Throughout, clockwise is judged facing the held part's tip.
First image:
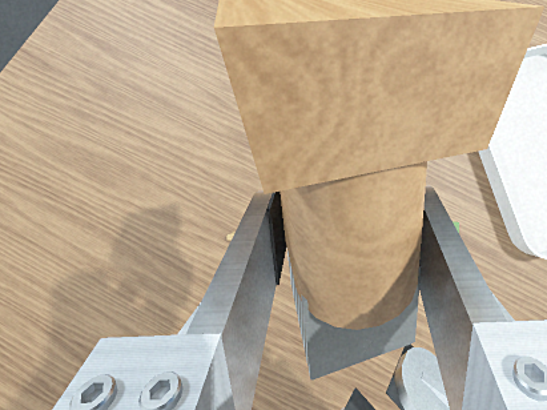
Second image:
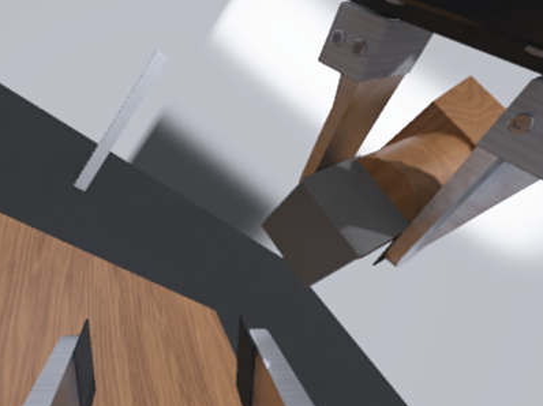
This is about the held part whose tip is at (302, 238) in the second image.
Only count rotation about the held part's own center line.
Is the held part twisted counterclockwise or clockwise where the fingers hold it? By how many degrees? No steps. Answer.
clockwise, 16.7°

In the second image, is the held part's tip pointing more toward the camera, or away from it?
toward

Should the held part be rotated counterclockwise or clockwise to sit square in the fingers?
counterclockwise
